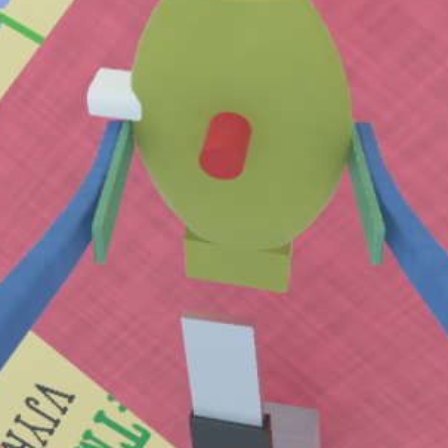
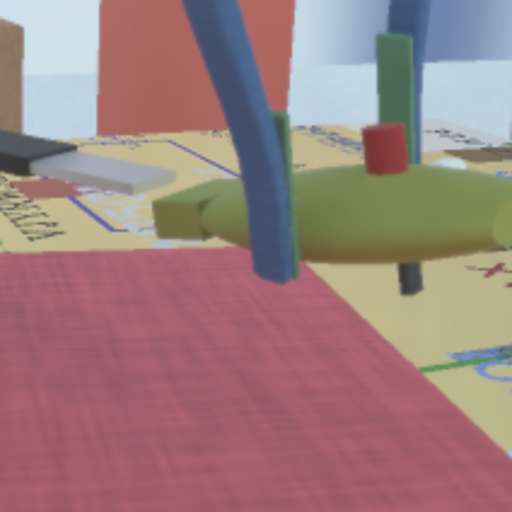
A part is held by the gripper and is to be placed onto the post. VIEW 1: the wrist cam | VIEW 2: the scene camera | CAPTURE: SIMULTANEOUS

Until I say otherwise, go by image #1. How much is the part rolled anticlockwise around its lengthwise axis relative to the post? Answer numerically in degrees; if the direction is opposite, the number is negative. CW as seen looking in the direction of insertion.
3

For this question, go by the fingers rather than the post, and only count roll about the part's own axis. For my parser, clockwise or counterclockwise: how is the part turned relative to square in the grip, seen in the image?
clockwise

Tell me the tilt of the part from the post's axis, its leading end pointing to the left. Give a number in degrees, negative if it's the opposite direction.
3

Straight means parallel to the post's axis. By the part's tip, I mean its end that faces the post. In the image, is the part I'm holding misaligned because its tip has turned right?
No

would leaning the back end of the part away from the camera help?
yes

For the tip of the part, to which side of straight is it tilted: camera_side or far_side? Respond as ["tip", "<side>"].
["tip", "far_side"]

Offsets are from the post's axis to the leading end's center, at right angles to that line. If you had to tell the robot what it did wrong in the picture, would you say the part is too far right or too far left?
I'd say it's too far right.
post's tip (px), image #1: (217, 317)
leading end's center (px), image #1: (239, 269)
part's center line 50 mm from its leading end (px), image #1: (238, 132)
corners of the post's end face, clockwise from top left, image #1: (184, 308), (255, 317), (252, 327), (180, 317)
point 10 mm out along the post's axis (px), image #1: (214, 288)
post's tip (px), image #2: (155, 183)
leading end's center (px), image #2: (187, 207)
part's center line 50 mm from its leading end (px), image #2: (352, 211)
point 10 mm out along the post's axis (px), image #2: (185, 189)
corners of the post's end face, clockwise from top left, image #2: (133, 184), (176, 170), (175, 182), (132, 196)
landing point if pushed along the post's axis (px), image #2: (140, 196)
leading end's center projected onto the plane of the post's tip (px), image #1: (243, 313)

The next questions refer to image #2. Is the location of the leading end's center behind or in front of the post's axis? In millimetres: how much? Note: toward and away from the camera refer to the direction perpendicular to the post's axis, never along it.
in front, 5.6 mm

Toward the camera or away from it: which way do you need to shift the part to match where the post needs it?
Away
